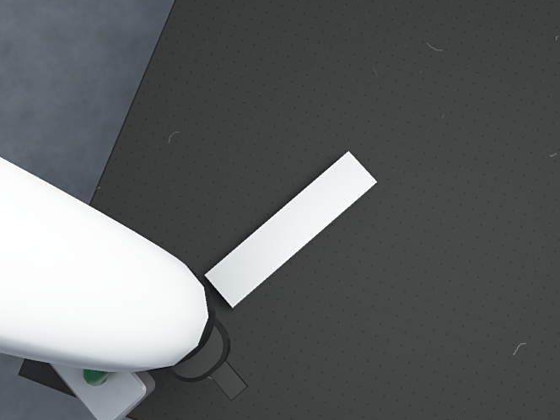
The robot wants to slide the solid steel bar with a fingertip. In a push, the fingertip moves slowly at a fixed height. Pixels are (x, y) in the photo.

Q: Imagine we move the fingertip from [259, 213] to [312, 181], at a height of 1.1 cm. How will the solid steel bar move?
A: It slides along with almost no turn.
